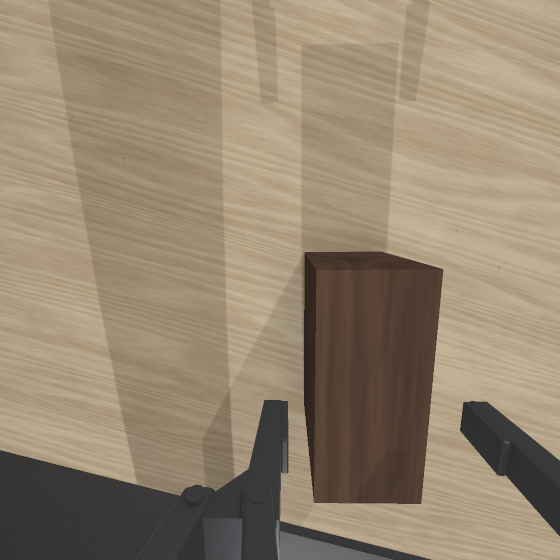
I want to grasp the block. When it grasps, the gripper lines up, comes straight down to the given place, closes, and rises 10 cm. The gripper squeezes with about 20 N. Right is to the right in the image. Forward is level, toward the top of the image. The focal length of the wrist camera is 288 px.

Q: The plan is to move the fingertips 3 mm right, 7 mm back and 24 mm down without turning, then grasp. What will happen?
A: It's held firmly, and lifts cleanly.
